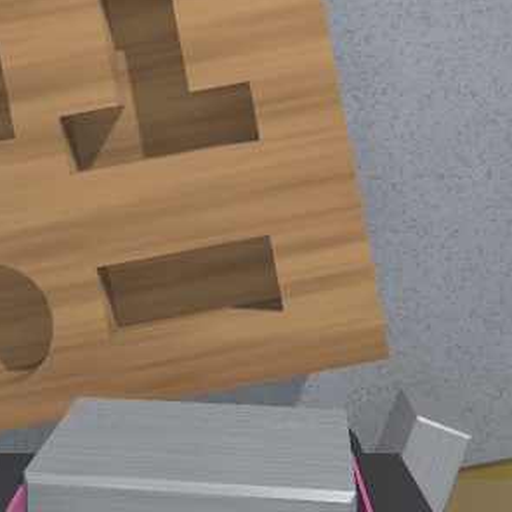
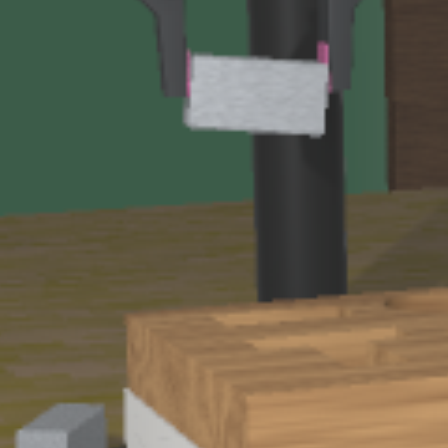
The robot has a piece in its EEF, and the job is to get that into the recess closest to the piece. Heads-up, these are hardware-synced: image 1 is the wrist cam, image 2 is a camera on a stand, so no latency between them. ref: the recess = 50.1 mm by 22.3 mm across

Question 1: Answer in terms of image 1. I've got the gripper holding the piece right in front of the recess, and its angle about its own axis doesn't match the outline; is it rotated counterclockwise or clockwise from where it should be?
It's rotated 11° clockwise from where it should be.

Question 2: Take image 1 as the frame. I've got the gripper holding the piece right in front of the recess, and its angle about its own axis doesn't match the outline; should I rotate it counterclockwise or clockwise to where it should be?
Rotate it 11° counterclockwise.

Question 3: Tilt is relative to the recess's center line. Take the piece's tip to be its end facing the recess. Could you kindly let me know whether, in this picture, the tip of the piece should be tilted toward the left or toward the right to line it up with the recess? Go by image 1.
The tip should be tilted toward the left.

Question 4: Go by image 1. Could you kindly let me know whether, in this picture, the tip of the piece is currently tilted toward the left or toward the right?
The tip is tilted toward the right.

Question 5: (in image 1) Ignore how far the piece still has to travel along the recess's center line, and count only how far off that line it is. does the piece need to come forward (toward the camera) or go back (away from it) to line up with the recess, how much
forward, 10.5 mm

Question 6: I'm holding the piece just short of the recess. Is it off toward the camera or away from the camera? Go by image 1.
It's off away from the camera.

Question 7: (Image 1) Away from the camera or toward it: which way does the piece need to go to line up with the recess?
toward

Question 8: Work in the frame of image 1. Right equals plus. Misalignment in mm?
10.0 mm
